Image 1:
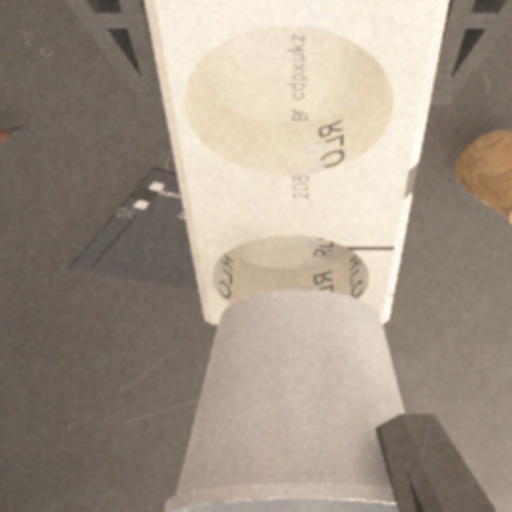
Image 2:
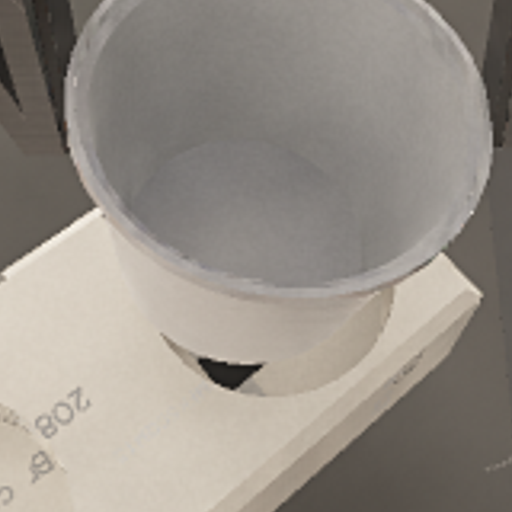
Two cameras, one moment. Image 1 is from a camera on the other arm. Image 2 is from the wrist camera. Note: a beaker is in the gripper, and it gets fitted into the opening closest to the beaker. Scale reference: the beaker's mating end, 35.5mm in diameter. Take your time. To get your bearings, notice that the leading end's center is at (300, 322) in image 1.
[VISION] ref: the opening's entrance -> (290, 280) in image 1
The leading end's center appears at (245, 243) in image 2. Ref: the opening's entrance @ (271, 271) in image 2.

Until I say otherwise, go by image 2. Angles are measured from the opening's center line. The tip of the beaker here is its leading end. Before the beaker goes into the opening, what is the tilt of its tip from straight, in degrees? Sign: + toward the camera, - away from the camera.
+5°
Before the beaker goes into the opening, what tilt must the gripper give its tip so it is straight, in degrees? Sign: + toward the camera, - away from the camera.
-5°
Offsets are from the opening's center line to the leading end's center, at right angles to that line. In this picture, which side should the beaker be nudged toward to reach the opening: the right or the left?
It should be nudged toward the right.
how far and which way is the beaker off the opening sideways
4.3 mm left
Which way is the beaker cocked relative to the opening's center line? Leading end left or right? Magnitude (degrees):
5° left
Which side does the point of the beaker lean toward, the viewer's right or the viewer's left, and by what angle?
The viewer's left, 5°
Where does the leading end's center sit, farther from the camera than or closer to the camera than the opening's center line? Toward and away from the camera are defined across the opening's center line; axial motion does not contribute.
closer
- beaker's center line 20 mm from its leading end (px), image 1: (300, 423)
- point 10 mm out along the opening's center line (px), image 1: (290, 320)
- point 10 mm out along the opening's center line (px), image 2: (275, 244)
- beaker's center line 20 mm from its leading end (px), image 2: (265, 169)
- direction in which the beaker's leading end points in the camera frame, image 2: [-0.18, 0.60, 0.78]
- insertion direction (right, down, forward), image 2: [-0.09, 0.54, 0.84]
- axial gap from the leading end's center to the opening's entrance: 12.3 mm
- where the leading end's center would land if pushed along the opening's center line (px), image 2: (242, 275)
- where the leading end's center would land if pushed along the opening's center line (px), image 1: (299, 271)
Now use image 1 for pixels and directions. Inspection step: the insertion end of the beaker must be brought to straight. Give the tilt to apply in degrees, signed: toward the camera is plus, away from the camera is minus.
-7°
